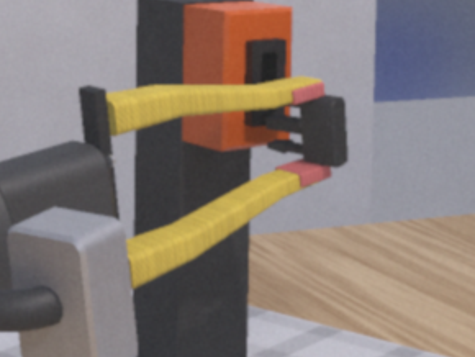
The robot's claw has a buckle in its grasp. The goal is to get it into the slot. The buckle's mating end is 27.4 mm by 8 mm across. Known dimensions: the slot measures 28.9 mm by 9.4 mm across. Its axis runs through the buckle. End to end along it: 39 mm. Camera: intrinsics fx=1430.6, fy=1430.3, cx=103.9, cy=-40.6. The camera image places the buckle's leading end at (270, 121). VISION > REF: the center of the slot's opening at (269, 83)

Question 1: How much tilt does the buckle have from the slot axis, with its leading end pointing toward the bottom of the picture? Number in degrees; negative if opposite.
3
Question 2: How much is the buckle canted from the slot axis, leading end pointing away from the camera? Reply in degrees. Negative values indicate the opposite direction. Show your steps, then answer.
If it were straight, the buckle would be seen about 42° from end-on
It's seen about 54° from end-on
Its back end leans 54 - 42 = 12° further from the camera, so its leading end points nearer to the camera
Final answer: -12
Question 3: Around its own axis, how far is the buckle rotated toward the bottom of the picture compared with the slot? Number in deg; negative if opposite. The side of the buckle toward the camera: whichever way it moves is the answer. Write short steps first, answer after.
Across its leading end, its midline runs from (268, 95) to (272, 146)
Matched to the slot, that would run from (271, 94) to (269, 147)
So it's rolled about 8° toward the bottom of the picture
Final answer: 8
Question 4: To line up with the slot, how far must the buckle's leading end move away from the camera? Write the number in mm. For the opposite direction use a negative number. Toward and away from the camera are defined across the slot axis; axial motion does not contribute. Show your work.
Leading end at (270, 121), slot at (269, 83)
Gap along the axis ≈ 1.6 mm
Pushed straight in, it lands at (268, 120)
Its miss has a component of 7.0 px further from the camera
Scale that way ≈ 1.63 px/mm
Offset = 7.0 / 1.63 = 4.3 mm
Final answer: -4.3
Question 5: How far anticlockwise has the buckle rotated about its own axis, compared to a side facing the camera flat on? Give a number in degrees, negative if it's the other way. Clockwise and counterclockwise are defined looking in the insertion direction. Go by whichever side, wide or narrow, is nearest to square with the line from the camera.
21
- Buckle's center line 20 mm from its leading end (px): (305, 126)
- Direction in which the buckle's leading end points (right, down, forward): [-0.73, -0.06, 0.68]
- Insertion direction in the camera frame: [-0.55, -0.06, 0.83]
